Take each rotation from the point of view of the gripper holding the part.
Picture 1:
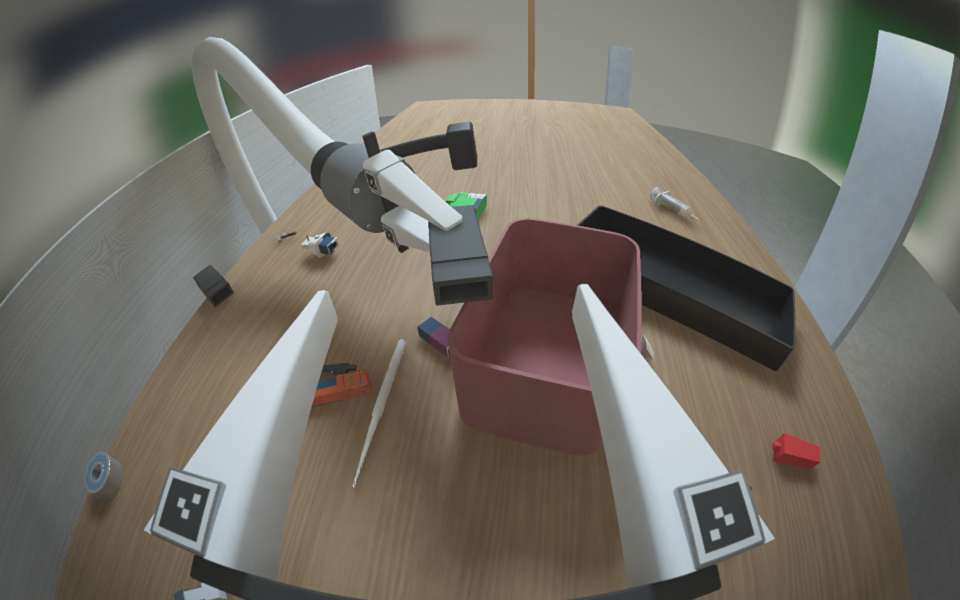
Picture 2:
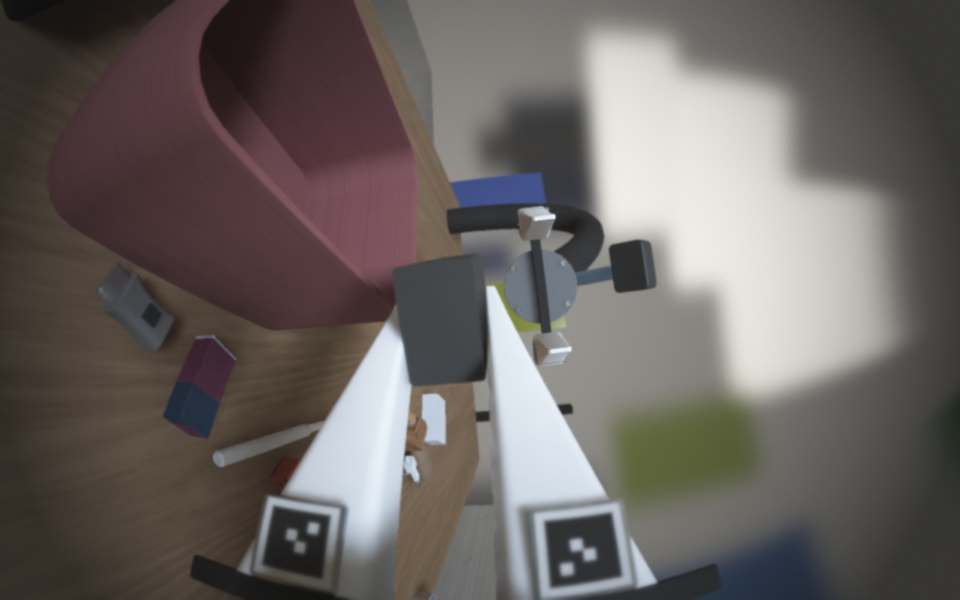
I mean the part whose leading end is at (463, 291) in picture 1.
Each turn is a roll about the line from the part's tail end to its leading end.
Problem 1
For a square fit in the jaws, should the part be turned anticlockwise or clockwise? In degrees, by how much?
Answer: 6 degrees clockwise
